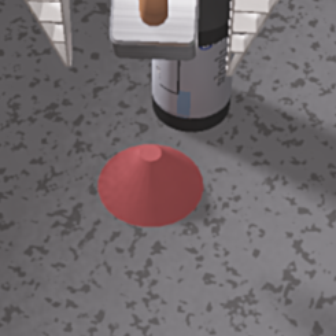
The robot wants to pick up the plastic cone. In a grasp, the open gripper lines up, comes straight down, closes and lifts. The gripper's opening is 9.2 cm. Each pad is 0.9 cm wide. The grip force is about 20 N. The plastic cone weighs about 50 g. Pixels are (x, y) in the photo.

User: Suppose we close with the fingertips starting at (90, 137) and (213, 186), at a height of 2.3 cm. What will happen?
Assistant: It slips out of the fingers as they lift.
